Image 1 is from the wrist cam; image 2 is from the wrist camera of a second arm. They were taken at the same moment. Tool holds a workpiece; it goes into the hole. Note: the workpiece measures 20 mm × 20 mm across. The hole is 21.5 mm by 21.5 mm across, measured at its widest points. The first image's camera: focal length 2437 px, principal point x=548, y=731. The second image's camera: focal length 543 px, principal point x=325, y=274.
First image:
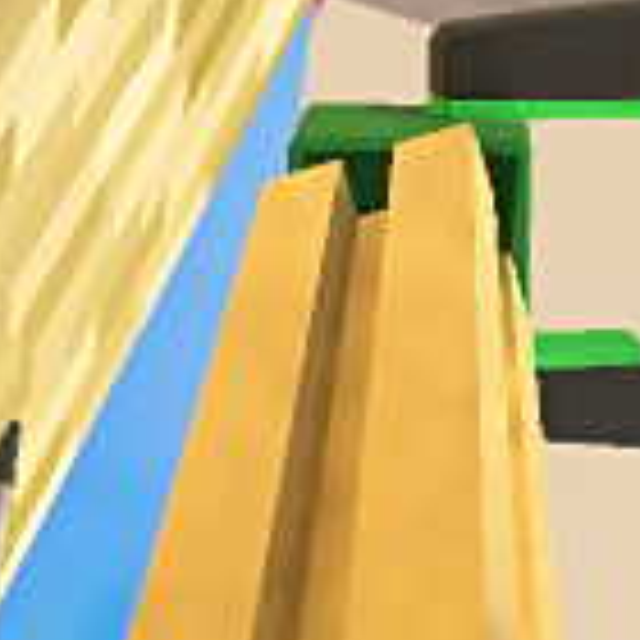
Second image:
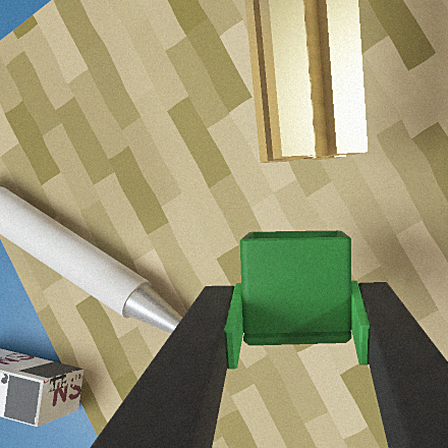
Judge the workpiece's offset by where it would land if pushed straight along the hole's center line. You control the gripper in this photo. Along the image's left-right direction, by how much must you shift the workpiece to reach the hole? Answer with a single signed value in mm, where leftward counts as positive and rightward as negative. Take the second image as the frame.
+4.1 mm

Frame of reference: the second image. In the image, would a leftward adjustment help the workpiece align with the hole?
Yes

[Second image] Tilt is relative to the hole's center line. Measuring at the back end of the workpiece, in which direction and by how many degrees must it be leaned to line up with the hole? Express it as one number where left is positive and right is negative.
-4°

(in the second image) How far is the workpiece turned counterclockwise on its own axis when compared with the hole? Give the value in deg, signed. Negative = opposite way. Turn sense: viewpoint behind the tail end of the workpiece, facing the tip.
+17

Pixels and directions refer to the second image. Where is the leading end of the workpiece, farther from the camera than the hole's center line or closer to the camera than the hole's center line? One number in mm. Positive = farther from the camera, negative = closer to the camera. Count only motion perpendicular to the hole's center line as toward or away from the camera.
+0.7

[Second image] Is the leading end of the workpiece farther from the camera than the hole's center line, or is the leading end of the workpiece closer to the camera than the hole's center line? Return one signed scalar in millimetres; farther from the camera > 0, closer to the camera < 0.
+0.7

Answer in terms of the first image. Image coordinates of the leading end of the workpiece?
x=399, y=254

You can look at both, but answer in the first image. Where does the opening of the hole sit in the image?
x=409, y=260

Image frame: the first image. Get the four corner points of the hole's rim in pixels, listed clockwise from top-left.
x=302, y=149, x=518, y=154, x=513, y=366, x=304, y=362

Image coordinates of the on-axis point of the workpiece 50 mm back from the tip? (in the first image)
x=385, y=426

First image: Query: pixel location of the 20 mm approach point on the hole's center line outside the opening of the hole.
x=405, y=302

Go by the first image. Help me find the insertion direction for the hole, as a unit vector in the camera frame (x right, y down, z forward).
[-0.03, -0.38, 0.93]

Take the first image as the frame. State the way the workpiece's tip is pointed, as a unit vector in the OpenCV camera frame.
[-0.03, -0.44, 0.90]

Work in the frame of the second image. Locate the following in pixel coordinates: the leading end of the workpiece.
x=311, y=157

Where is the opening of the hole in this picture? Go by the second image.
x=295, y=234

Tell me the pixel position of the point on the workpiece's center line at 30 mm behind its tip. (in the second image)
x=300, y=23

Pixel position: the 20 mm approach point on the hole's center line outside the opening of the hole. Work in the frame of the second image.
x=293, y=148

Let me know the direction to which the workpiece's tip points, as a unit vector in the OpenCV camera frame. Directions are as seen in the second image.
[0.08, 0.98, 0.16]

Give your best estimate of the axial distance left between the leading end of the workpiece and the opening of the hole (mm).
17.9 mm

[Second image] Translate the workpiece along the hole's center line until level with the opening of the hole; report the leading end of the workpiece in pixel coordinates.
x=312, y=233

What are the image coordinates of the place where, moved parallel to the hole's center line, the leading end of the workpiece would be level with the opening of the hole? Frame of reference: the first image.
x=404, y=219
